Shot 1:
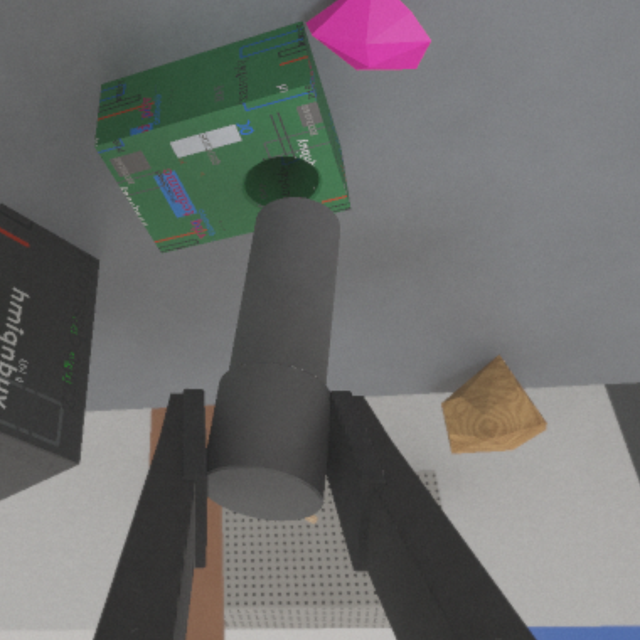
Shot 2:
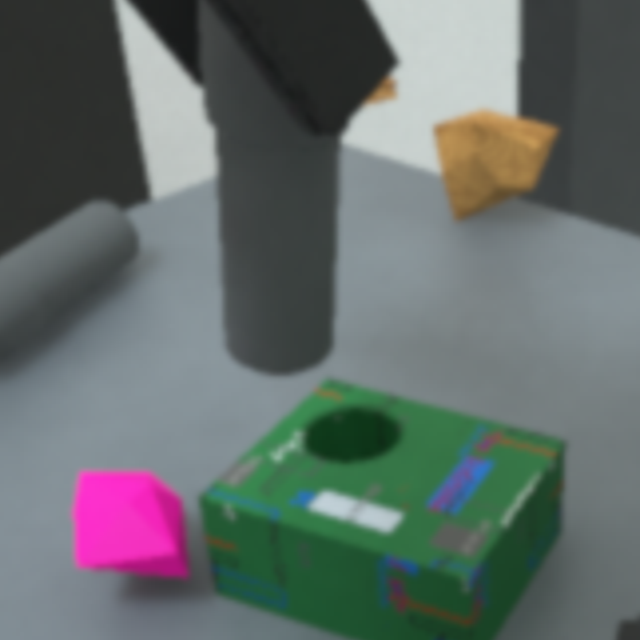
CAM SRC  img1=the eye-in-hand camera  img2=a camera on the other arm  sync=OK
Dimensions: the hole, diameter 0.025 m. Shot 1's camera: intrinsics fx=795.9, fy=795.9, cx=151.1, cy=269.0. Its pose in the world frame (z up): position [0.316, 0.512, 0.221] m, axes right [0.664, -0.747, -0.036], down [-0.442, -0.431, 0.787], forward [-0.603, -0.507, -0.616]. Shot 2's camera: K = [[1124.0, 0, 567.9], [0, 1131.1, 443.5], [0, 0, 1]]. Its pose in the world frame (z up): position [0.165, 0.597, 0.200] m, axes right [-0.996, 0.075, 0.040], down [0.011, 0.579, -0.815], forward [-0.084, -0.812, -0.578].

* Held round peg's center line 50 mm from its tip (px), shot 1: (278, 364)

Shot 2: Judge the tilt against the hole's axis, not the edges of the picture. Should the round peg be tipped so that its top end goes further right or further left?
left

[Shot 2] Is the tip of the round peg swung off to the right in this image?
No.
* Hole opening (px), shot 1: (281, 185)
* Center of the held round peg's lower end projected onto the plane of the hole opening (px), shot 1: (290, 146)
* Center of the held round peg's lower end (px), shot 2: (279, 347)
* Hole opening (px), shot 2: (351, 432)
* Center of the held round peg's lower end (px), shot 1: (298, 221)
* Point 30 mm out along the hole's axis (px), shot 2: (343, 330)
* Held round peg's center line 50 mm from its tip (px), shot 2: (278, 153)
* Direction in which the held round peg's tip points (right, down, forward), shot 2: [-0.17, 0.73, 0.66]
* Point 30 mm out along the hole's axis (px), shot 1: (287, 254)

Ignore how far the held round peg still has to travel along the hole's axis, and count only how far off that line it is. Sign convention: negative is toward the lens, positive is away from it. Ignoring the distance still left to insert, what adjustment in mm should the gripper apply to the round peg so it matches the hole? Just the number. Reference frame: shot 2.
9.0

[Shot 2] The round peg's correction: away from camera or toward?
Away from the camera.
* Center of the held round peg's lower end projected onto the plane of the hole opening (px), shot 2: (293, 458)
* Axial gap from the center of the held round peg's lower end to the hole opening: 32.0 mm

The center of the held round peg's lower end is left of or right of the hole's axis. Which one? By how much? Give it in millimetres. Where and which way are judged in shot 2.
Left, 15.1 mm

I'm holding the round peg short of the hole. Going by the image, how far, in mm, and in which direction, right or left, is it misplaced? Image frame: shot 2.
15.1 mm, left

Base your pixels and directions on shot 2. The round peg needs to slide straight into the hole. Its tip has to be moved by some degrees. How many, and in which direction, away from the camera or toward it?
9 degrees, toward the camera.

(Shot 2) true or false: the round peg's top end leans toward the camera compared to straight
true

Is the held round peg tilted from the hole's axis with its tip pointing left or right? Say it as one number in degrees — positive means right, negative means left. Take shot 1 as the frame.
+10

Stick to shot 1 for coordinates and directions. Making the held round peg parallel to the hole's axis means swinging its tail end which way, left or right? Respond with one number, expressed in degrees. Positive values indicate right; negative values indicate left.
+10
